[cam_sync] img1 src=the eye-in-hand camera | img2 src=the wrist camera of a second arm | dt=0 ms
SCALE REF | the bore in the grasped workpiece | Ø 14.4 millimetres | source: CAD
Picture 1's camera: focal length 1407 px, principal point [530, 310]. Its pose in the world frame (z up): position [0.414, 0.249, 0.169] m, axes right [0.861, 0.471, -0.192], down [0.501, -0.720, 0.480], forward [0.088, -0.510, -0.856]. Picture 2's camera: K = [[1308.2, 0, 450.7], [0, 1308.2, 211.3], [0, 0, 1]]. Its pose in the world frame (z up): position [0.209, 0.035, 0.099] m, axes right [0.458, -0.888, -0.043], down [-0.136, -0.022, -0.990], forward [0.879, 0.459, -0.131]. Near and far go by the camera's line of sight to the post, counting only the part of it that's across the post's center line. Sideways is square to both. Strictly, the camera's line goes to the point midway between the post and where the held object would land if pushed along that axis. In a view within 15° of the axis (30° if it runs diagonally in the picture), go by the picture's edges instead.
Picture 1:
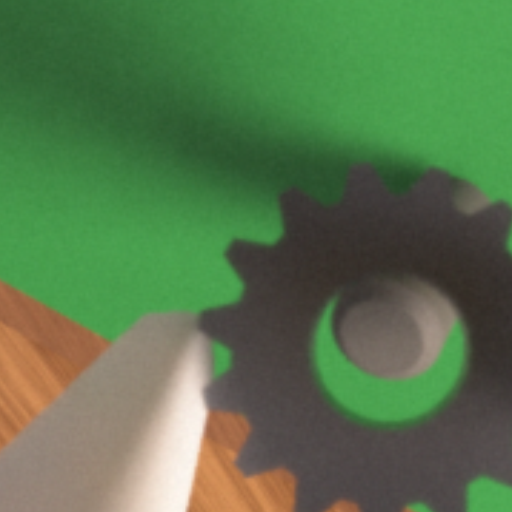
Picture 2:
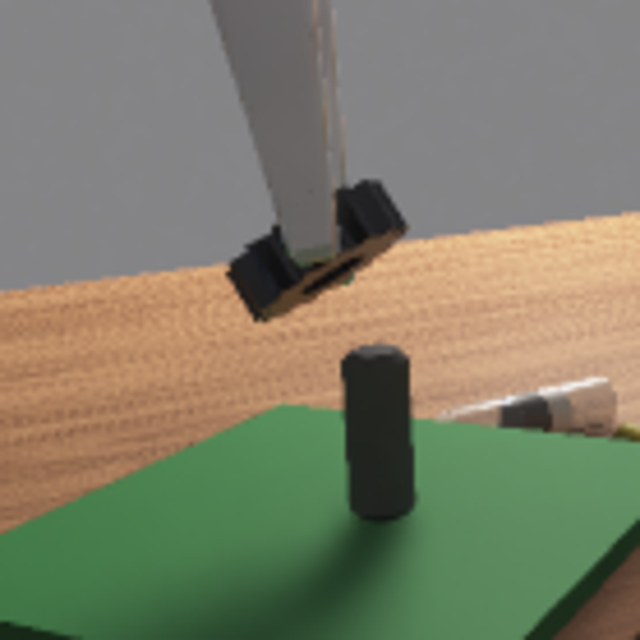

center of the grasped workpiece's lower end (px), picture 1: [389, 347]
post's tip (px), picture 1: [381, 338]
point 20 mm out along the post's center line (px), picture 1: [323, 440]
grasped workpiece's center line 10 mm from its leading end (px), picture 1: [389, 350]
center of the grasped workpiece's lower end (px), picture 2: [332, 275]
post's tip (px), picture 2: [374, 349]
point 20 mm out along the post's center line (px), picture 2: [369, 244]
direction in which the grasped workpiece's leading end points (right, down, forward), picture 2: [0.53, 0.83, -0.14]
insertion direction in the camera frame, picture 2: [0.04, 0.99, 0.13]
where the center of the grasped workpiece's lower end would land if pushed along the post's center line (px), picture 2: [336, 345]
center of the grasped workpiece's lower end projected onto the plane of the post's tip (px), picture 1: [425, 283]
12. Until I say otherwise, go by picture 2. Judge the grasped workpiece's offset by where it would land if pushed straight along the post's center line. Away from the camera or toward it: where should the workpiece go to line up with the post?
Toward it
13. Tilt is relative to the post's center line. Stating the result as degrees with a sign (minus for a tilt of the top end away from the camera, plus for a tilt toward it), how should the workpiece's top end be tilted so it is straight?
+19°
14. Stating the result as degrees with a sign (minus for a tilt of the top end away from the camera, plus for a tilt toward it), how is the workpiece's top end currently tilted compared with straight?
-19°
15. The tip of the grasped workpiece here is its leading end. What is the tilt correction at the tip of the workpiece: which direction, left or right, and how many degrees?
Left, 28°
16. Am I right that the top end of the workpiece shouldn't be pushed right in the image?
No
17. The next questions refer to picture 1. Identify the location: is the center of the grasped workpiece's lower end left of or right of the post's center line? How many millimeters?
right, 1 mm
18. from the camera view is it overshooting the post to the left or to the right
to the right
